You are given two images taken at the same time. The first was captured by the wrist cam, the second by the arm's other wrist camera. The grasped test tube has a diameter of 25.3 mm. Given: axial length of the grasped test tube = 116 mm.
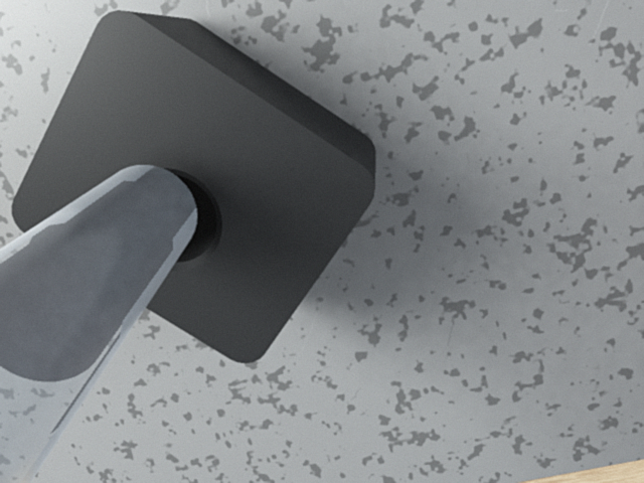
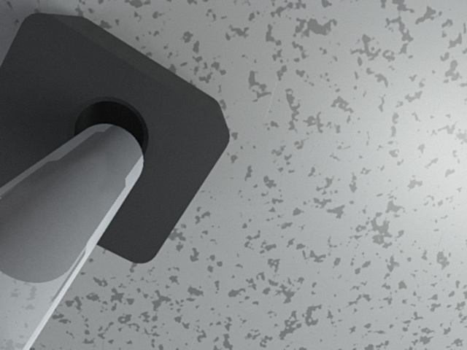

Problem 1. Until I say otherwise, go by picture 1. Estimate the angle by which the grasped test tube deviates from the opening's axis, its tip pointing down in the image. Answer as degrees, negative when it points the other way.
0

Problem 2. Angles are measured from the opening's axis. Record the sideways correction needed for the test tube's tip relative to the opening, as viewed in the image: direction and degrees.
Right, 5°

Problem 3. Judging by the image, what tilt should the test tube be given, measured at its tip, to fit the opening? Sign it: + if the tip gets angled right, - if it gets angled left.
5°

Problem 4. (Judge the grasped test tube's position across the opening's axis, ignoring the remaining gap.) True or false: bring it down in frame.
True

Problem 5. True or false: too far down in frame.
False

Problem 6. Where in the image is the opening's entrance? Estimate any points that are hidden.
(169, 221)

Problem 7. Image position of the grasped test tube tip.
(149, 212)

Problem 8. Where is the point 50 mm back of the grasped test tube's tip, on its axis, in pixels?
(74, 286)

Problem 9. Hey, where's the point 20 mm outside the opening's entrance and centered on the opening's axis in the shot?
(143, 243)

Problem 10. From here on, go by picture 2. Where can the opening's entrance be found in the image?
(108, 136)

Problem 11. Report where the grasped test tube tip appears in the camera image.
(108, 157)

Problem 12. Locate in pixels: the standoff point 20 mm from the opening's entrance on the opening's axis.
(97, 150)

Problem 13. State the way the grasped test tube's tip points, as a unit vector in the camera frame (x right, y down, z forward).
[0.00, -0.32, 0.95]

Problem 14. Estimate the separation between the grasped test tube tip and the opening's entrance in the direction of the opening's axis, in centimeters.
1.06 cm

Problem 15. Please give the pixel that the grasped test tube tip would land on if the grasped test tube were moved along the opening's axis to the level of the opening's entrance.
(113, 150)

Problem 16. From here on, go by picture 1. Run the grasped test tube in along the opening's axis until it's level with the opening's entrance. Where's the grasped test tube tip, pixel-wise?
(162, 201)
